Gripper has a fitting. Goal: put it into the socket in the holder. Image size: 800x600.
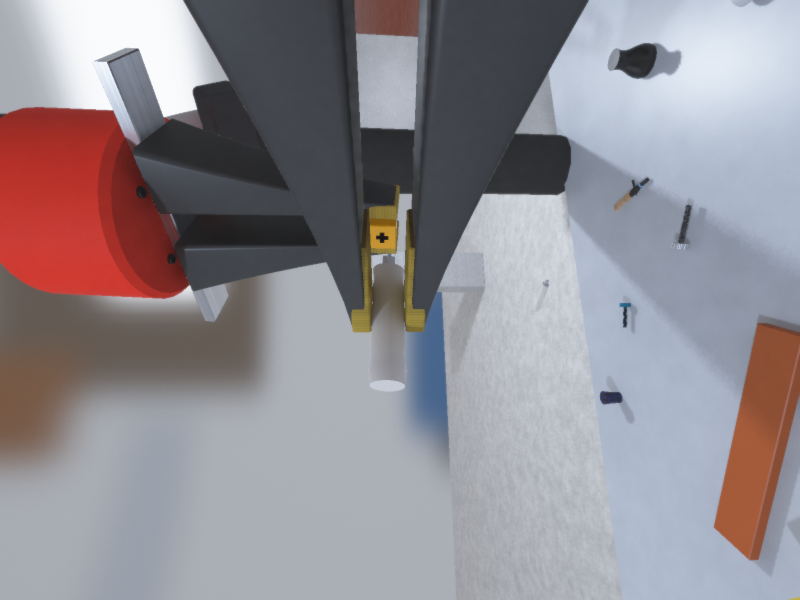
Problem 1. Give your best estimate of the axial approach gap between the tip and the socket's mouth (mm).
19.1 mm

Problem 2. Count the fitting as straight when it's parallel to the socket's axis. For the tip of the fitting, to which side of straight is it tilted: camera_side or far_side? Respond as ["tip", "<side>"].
["tip", "camera_side"]

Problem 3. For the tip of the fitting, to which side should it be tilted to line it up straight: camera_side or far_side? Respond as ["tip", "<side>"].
["tip", "far_side"]

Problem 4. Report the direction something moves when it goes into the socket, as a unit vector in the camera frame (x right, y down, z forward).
[0.02, -0.68, 0.73]

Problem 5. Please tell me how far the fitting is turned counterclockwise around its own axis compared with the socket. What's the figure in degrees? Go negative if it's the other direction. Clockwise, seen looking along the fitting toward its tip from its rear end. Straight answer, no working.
-8.1

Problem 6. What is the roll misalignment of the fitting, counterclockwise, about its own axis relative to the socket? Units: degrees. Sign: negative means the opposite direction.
-8.1

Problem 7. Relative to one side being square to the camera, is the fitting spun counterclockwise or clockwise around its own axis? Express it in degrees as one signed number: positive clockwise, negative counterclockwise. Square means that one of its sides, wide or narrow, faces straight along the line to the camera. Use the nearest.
7.5

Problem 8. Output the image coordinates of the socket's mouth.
(382, 237)

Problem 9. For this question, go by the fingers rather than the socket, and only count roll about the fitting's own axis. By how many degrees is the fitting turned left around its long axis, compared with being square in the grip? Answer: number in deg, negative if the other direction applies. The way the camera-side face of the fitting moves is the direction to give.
-8.1

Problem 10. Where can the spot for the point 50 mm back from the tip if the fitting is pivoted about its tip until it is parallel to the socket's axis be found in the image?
(381, 357)

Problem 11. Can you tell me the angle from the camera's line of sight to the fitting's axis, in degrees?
46.7°

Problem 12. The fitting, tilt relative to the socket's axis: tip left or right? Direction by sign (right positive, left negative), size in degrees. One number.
-2.6

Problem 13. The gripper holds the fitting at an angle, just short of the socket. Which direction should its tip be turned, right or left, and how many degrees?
Right, 2.6 degrees

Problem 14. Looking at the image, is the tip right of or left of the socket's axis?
Right

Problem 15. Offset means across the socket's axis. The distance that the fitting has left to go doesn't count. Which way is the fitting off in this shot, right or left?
It's off to the right.

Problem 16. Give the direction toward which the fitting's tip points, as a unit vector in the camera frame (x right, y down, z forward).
[-0.01, -0.80, 0.61]

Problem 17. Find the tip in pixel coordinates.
(388, 257)

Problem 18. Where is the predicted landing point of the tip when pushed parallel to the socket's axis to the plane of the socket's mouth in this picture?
(390, 230)

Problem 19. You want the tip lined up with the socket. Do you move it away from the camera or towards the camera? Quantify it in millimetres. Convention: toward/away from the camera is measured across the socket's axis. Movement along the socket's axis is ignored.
Away, 4.3 mm

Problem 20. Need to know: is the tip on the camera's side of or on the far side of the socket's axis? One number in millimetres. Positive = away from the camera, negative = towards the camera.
-4.3
